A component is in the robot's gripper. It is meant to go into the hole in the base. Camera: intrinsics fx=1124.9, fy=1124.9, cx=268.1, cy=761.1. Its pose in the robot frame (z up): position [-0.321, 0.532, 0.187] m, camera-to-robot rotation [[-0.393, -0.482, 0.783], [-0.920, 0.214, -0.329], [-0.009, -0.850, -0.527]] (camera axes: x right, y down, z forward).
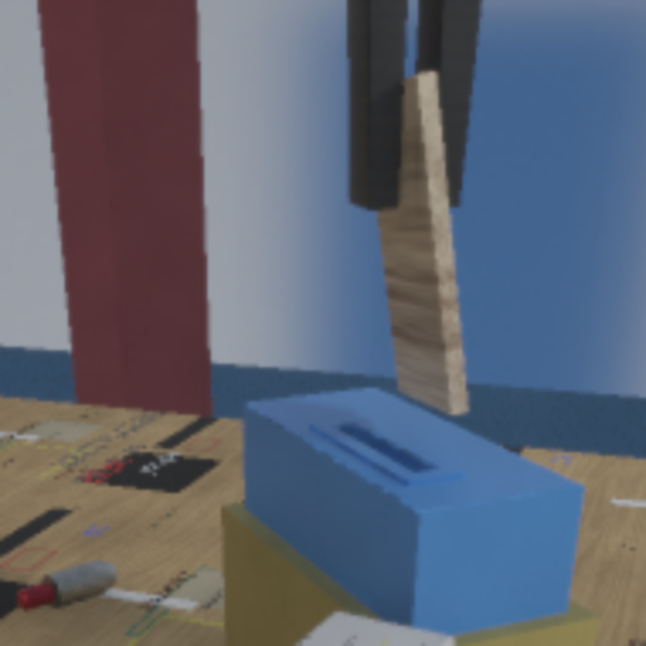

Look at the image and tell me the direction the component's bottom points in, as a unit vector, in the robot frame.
[-0.12, -0.13, -0.98]

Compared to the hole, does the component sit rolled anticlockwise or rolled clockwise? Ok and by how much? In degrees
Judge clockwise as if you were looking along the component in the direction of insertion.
Clockwise, 11 degrees

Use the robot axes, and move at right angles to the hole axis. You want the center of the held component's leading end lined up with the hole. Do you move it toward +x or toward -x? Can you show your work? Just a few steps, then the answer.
Move to the right ≈ -11.5 mm, along [-0.50, -0.87, 0.00]
Move away from the viewer ≈ -10.1 mm, along [0.87, -0.50, 0.00]
x: -11.5 × -0.5 + -10.1 × 0.87 = -3.0 mm
So: -x

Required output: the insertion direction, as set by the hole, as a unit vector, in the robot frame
[0.00, 0.00, -1.00]

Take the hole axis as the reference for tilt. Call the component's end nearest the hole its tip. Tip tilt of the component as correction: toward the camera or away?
As correction, the tip should be tilted 2° away from the camera.

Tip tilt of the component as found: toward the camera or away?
As found, the tip is tilted 2° toward the camera.

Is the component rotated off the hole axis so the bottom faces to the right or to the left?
Right

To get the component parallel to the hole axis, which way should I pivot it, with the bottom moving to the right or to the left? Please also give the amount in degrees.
Left, 10 degrees

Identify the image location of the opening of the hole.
(383, 445)

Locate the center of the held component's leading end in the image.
(431, 401)

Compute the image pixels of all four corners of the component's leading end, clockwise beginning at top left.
(398, 391), (413, 388), (468, 412), (452, 416)

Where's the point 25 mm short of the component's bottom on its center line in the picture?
(419, 297)

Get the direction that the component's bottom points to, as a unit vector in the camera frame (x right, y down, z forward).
[0.18, 0.87, 0.47]

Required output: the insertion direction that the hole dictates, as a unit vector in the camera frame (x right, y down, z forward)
[0.01, 0.85, 0.53]

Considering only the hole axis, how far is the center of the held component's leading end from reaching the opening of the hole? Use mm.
8.8 mm

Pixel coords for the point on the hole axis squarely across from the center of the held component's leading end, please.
(384, 410)

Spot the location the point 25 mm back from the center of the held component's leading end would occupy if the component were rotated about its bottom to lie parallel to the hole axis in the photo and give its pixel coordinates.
(438, 296)

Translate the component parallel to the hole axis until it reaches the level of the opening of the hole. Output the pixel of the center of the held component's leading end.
(429, 435)

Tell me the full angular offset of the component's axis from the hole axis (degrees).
10 degrees
